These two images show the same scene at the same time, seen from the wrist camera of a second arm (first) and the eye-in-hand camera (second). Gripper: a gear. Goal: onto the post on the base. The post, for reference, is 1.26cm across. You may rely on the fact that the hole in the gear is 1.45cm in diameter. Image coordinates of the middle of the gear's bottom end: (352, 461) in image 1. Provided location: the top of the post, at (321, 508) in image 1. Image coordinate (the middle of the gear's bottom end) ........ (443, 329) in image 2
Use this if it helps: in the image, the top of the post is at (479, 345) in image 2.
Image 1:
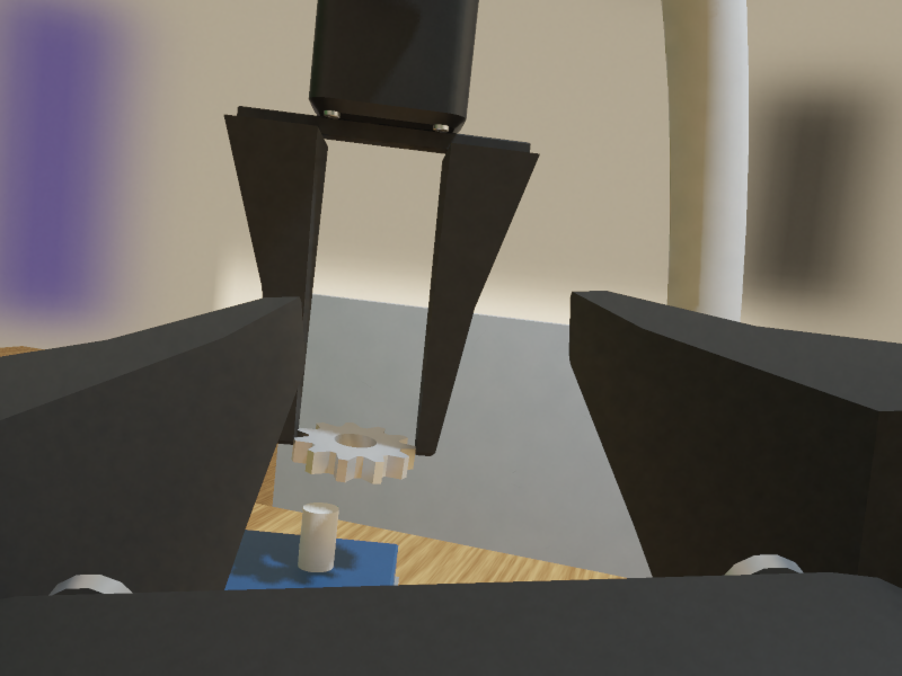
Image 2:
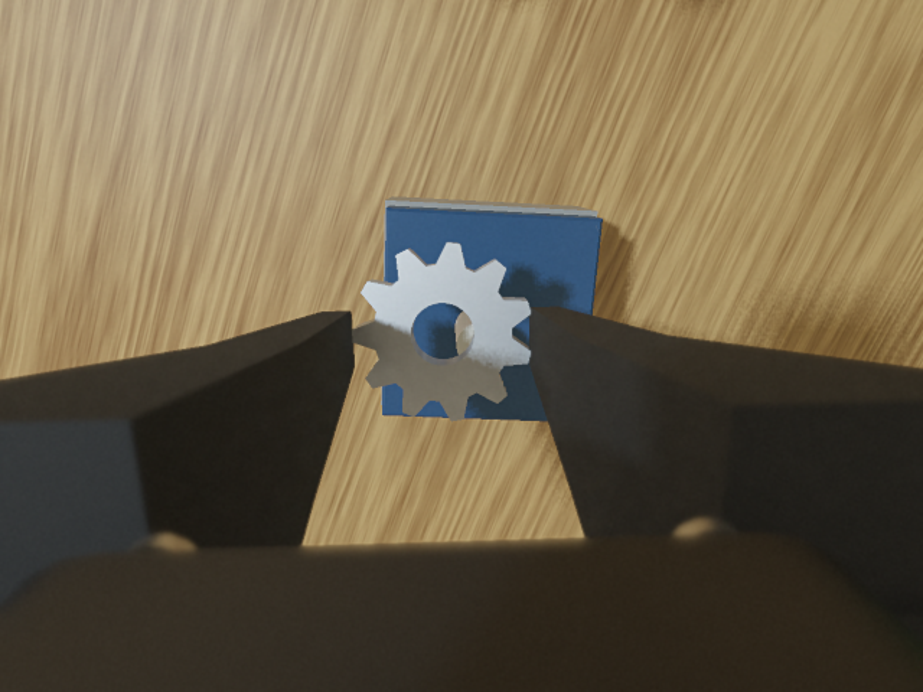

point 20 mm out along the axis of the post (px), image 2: (484, 367)
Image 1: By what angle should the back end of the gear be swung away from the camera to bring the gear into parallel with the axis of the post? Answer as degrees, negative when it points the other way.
5
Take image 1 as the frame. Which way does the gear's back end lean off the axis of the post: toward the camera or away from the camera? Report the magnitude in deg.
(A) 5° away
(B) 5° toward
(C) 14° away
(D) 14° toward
B
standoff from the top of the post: 20 mm
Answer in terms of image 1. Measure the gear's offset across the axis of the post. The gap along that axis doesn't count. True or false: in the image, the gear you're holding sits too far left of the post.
False
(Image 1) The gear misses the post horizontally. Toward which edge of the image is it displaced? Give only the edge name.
right
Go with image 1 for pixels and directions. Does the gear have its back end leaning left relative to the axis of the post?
no
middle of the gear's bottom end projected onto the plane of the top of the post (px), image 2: (443, 311)
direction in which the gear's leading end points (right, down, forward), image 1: [-0.15, 0.97, 0.17]
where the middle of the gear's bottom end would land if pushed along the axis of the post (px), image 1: (347, 518)
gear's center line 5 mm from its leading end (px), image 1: (354, 447)
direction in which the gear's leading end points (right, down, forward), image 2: [0.00, -0.18, 0.98]
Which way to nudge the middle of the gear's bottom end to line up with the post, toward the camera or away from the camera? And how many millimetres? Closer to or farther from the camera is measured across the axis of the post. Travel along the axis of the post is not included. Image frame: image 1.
10 mm away
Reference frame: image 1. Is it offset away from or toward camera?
Toward
